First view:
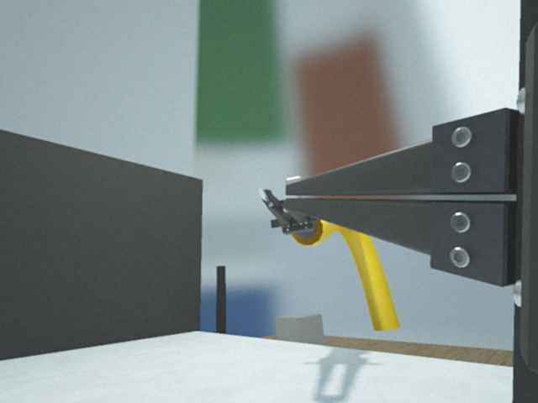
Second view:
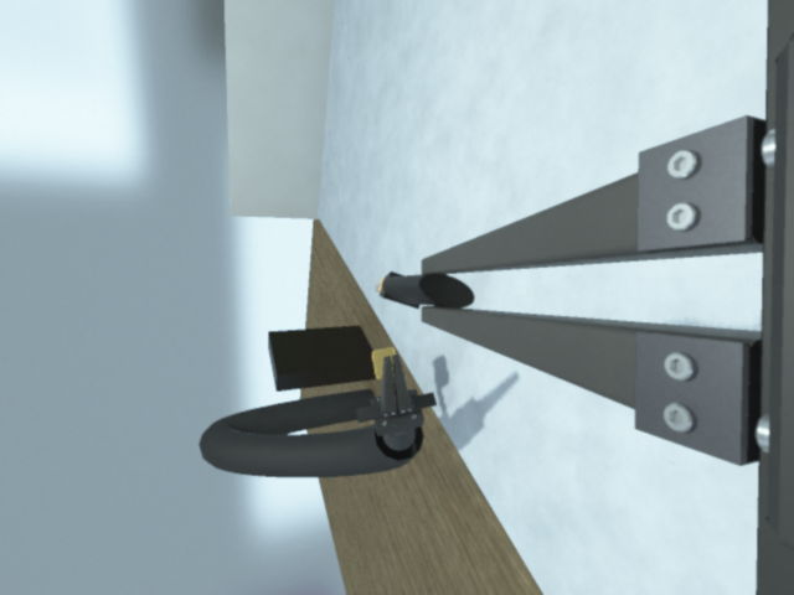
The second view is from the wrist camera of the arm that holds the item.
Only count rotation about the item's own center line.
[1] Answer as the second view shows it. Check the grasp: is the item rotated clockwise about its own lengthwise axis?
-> yes
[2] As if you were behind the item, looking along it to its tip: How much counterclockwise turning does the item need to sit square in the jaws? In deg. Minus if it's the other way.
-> 17
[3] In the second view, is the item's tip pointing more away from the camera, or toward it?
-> away
